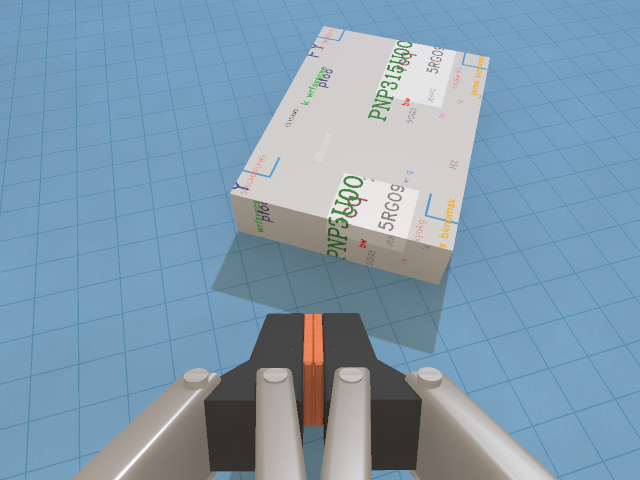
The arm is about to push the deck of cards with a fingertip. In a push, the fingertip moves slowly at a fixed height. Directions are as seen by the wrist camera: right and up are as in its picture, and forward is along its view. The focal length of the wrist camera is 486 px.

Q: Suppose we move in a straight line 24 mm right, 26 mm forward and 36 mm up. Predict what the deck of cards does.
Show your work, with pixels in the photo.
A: The push goes from (313, 342) to (392, 209).
In the photo, it goes mostly up.
The center of mass is at (373, 137).
The push's line passes right of the center of mass.
Pushing up, right of the center of mass, turns it counterclockwise.
Answer: It slides, and turns counterclockwise by about 15° (seen from above).

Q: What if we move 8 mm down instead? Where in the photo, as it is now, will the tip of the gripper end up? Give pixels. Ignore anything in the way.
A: (313, 372)

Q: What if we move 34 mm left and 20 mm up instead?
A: (182, 266)

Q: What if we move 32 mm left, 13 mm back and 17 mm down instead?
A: (175, 427)

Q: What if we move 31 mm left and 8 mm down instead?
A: (193, 372)
